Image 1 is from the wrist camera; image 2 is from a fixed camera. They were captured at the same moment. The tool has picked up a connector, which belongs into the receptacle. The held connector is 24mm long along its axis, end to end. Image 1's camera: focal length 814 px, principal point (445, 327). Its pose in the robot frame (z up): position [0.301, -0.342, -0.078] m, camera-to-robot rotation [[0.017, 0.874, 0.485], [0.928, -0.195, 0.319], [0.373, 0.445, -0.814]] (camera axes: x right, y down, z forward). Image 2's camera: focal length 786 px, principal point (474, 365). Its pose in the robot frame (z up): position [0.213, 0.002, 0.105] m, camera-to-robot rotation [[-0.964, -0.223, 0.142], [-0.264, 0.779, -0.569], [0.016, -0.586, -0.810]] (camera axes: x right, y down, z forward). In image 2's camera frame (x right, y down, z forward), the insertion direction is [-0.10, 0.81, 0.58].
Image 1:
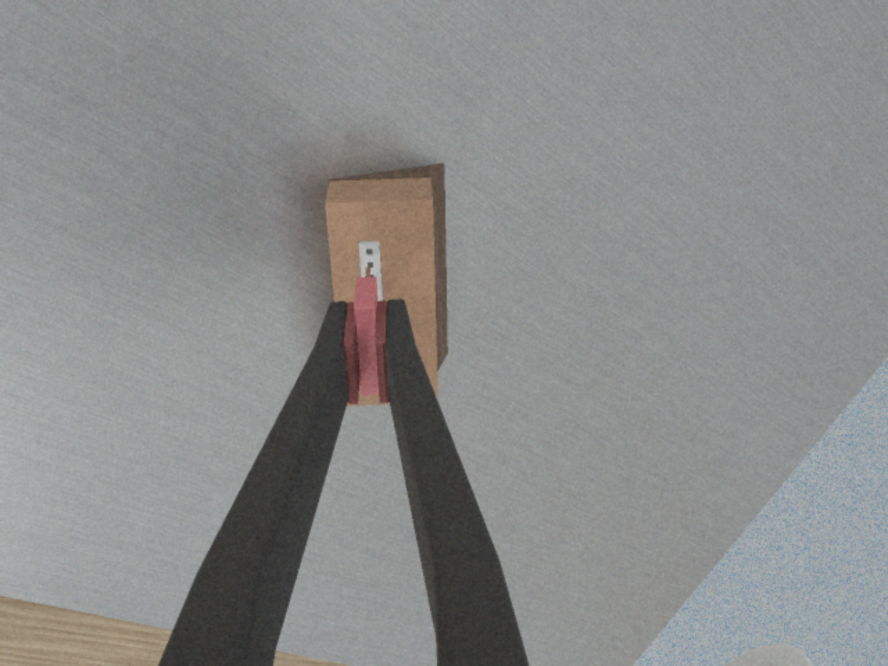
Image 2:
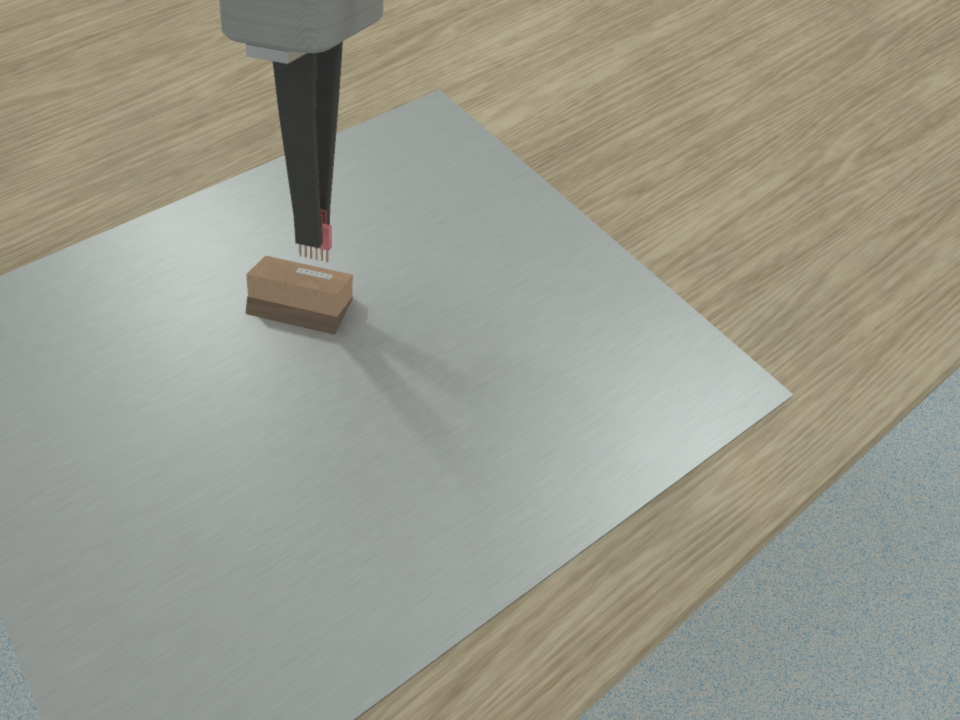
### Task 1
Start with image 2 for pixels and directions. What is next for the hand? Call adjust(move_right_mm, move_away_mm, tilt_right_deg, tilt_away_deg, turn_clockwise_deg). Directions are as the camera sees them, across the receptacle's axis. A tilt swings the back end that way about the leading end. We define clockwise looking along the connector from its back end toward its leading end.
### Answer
adjust(0.0, 0.0, 0, 0, 0)
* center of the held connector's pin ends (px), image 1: (370, 302)
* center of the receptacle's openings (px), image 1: (371, 284)
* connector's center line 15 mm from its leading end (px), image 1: (368, 332)
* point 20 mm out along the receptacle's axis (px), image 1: (369, 322)
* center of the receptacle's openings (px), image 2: (314, 273)
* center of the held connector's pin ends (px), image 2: (313, 258)
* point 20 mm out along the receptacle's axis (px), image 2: (313, 243)
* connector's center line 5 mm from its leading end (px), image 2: (313, 251)
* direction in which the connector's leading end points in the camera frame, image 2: [-0.10, 0.81, 0.58]
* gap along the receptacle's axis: 9.8 mm
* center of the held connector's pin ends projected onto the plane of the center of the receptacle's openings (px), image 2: (314, 273)
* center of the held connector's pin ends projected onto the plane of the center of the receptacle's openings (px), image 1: (371, 284)
